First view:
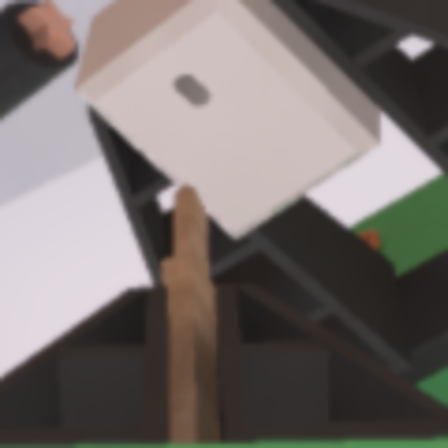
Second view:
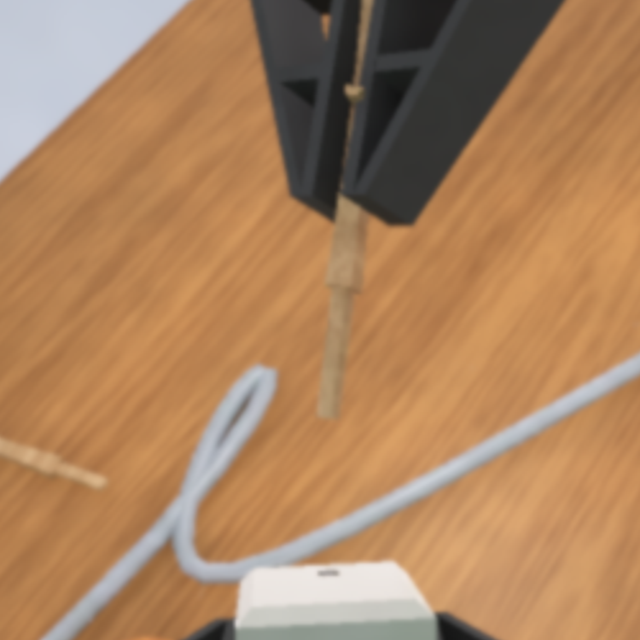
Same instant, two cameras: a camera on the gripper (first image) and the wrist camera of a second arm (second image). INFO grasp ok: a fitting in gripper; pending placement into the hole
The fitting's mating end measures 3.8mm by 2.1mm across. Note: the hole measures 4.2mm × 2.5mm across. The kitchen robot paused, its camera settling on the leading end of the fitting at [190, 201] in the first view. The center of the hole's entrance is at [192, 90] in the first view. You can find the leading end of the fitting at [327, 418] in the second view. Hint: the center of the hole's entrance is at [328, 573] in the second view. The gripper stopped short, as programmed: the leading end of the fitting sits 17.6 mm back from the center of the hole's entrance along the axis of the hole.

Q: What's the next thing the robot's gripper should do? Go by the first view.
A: Swing the fitting's rear end 4 degrees to the left and 9 degrees away from the viewer, pivoting on its tip. Twist it 16 degrees anticlockwise, as seen from its rear end. Move the fitting 1 mm to the left. Then guide it straight in.

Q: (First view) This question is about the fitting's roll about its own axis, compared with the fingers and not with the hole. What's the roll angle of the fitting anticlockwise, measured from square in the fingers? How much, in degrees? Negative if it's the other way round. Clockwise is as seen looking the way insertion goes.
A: +25
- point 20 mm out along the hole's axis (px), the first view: [173, 212]
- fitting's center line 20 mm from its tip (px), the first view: [192, 320]
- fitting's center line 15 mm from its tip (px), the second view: [344, 280]
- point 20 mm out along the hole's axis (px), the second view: [321, 396]
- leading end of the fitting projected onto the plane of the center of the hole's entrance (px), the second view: [334, 574]
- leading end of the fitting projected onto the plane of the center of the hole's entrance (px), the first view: [204, 95]
